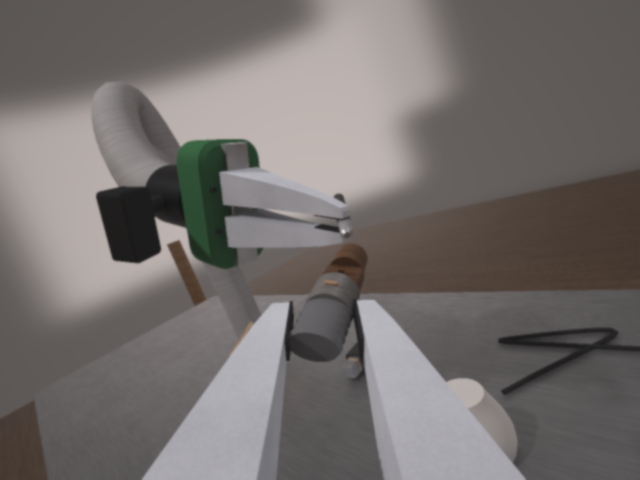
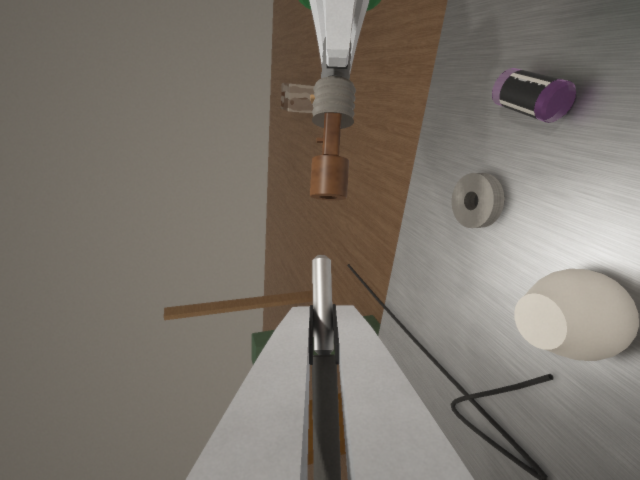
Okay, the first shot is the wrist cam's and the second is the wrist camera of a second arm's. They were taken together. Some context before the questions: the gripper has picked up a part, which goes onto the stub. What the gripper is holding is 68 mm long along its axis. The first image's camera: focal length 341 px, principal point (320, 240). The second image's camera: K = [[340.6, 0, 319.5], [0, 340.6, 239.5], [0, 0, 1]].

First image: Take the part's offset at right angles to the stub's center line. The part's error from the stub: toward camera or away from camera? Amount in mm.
Away from camera, 4 mm.

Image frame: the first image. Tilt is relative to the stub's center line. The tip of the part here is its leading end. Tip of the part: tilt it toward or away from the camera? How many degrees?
Away, 2°

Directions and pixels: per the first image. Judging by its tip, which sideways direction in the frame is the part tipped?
Right

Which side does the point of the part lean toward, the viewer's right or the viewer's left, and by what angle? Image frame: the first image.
The viewer's right, 16°
